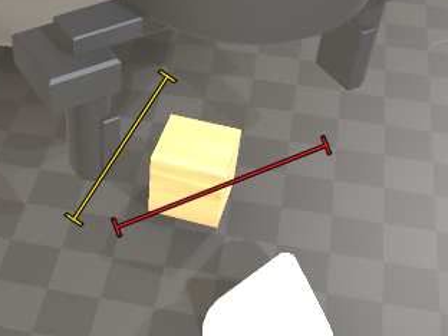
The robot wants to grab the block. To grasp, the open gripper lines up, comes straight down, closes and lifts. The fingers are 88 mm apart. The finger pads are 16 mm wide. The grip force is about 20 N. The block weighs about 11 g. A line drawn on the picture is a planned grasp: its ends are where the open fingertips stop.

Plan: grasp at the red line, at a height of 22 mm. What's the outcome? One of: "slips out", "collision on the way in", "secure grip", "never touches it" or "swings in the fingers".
slips out
